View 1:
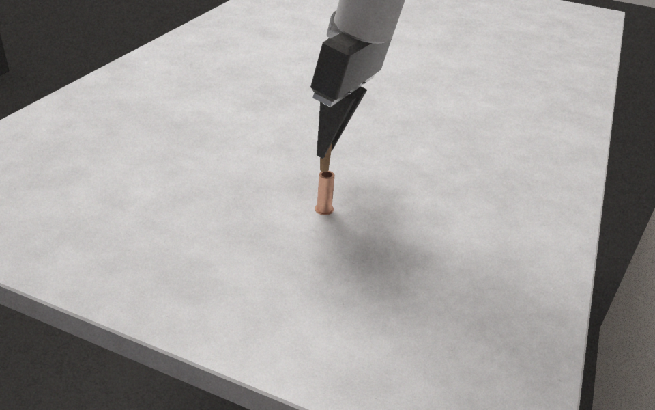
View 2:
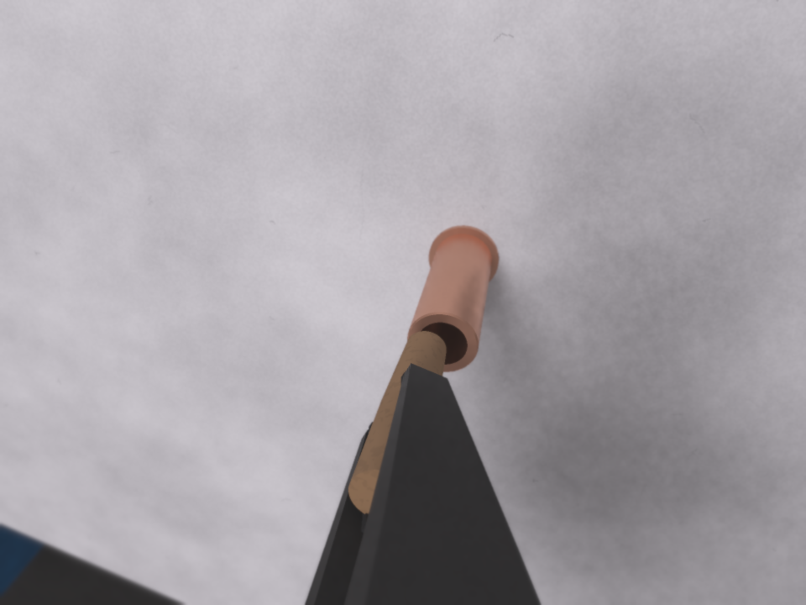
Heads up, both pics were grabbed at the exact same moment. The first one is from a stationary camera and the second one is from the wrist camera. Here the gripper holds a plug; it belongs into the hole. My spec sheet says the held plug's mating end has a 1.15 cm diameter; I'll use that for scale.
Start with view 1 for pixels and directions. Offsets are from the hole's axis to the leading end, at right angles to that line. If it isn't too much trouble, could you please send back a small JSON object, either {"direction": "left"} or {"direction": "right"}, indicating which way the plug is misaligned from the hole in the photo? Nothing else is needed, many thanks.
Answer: {"direction": "left"}

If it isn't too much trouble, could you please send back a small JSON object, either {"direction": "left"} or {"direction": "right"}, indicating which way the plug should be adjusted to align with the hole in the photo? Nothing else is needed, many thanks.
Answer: {"direction": "right"}

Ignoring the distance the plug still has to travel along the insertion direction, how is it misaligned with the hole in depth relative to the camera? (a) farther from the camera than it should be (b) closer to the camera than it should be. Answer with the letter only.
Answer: a

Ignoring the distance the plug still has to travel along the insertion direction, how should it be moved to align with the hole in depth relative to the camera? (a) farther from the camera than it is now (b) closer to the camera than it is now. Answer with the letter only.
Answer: b
